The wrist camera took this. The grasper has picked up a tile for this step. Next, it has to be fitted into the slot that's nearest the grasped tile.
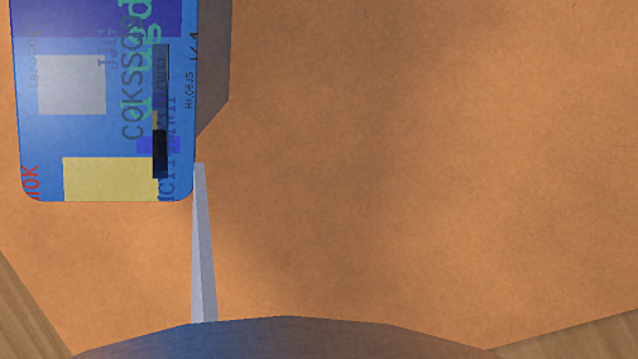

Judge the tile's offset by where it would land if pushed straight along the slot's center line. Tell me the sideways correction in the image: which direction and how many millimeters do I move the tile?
Left, 6 mm
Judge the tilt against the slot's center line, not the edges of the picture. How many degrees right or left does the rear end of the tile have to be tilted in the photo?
2° right.
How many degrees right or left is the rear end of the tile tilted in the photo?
2° left.
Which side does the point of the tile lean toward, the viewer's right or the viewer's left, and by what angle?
The viewer's right, 2°
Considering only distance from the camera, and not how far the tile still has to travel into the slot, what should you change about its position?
Move it closer to the camera
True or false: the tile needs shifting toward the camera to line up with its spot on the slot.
True
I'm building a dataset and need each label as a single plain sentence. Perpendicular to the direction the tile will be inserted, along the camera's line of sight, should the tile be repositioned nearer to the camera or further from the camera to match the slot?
It should be repositioned nearer to the camera.
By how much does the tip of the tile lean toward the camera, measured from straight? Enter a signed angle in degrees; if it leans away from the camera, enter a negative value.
-2°
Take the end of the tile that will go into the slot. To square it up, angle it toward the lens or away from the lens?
Toward the lens
